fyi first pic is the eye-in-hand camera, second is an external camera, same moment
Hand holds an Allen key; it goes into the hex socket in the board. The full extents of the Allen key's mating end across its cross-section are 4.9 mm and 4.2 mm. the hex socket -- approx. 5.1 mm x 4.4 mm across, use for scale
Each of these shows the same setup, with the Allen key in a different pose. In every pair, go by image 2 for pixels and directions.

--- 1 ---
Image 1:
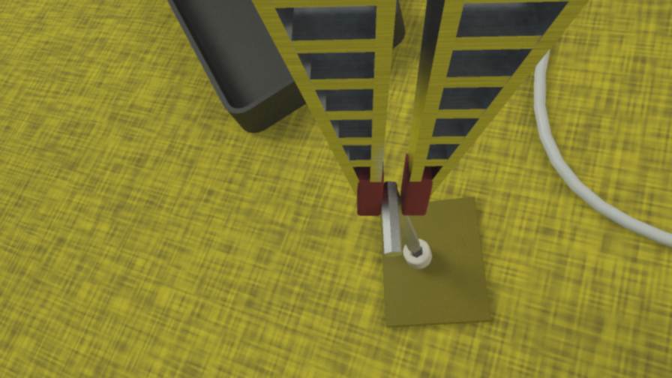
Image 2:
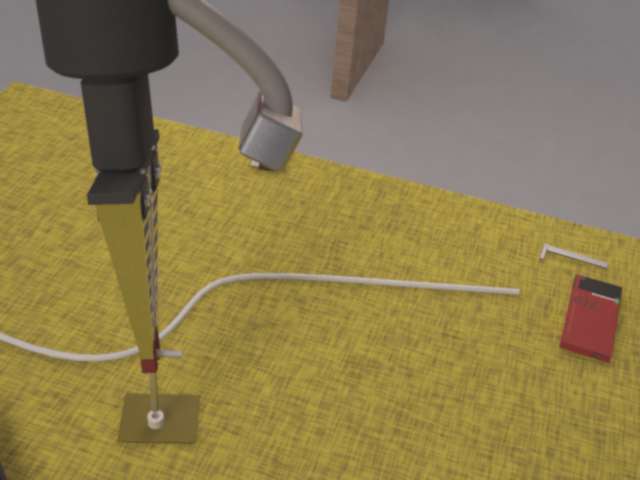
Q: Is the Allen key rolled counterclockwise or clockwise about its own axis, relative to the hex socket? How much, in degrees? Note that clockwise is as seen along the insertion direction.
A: 0°
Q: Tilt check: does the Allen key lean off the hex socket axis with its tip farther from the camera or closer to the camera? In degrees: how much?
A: 0°
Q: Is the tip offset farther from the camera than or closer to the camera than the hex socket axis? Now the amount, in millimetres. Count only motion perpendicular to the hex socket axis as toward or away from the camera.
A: 0.0 mm
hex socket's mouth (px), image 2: (155, 415)
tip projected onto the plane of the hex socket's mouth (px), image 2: (155, 415)

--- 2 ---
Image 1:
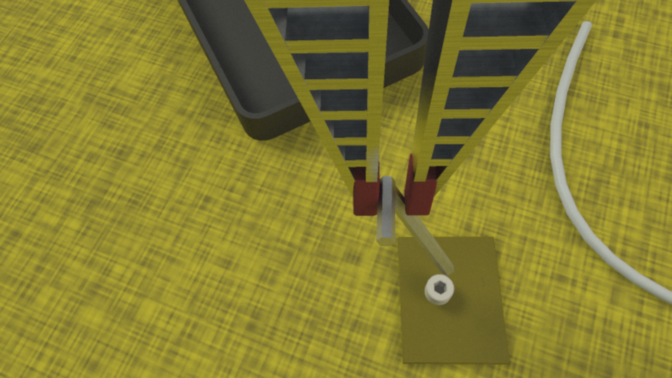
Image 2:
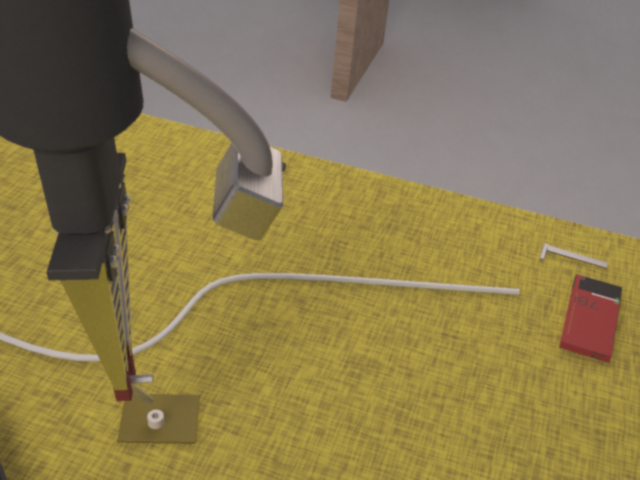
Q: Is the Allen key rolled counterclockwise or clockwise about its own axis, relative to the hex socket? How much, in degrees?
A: 0°
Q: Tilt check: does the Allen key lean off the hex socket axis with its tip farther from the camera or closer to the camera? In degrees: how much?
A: farther, 25°
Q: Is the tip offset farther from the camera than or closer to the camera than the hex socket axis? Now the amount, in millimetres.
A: farther, 1.4 mm
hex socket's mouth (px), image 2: (155, 415)
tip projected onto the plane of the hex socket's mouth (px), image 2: (151, 414)
